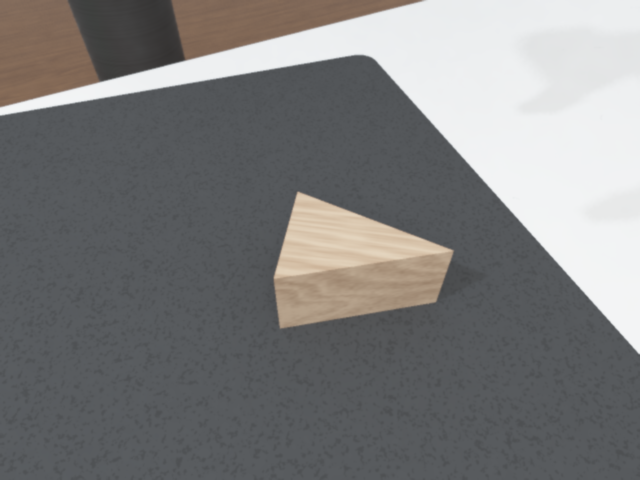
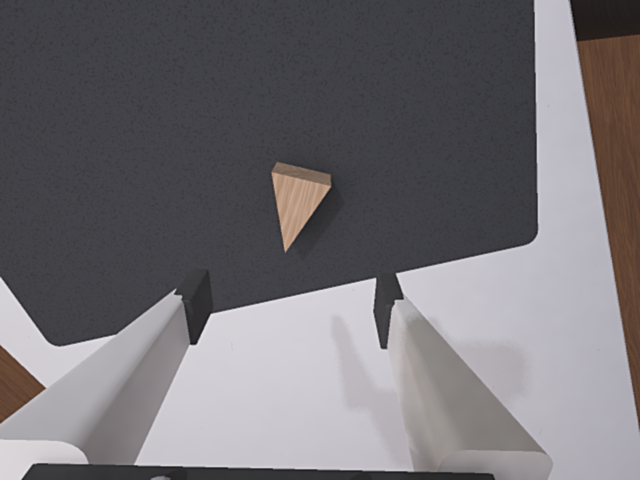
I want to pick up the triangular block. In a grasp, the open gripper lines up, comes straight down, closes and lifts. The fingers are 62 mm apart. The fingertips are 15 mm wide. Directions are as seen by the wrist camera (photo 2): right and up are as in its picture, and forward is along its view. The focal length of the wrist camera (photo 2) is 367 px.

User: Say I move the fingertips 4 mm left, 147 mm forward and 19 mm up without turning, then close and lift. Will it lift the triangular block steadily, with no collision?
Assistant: Yes

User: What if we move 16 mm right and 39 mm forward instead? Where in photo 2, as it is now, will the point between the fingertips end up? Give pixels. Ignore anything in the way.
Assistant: (331, 280)

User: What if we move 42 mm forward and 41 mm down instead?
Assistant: (299, 361)

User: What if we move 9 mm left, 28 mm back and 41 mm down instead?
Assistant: (256, 437)

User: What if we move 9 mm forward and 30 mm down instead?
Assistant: (294, 363)
